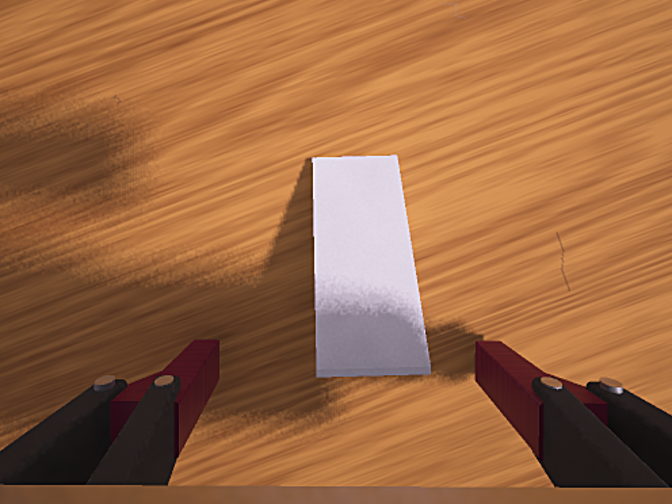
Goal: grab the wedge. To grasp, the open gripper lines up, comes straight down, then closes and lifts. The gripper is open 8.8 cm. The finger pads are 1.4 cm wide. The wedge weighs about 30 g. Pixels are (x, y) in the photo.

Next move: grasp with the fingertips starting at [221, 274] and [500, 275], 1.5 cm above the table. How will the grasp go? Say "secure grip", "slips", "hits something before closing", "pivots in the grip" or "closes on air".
secure grip
